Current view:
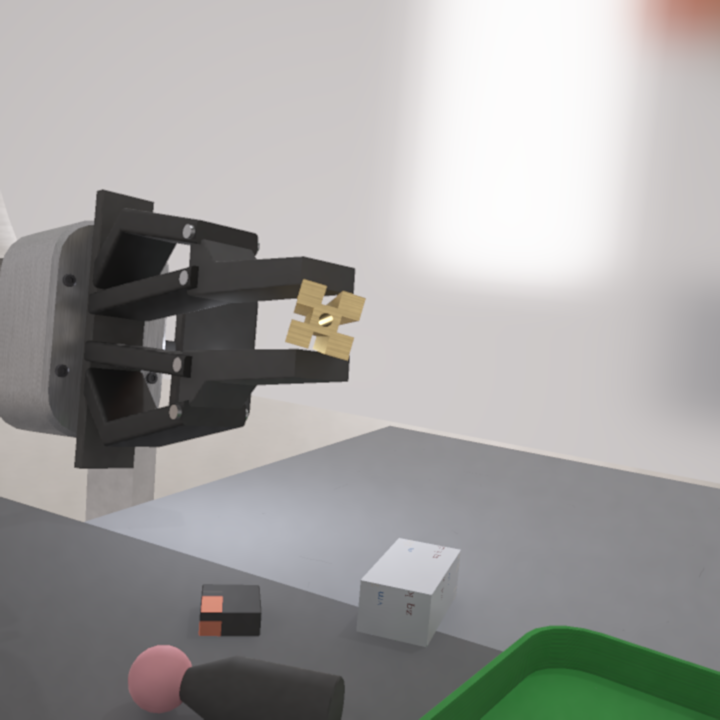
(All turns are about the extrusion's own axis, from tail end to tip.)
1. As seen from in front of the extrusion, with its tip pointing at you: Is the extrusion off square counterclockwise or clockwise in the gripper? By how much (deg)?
Clockwise, 12°
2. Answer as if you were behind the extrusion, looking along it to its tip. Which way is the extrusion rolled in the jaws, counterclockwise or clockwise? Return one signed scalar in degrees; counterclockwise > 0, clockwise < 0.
12
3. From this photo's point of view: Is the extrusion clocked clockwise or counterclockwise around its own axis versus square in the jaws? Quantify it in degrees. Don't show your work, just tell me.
Clockwise, 12°
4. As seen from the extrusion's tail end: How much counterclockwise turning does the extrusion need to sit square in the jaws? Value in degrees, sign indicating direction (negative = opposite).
-12
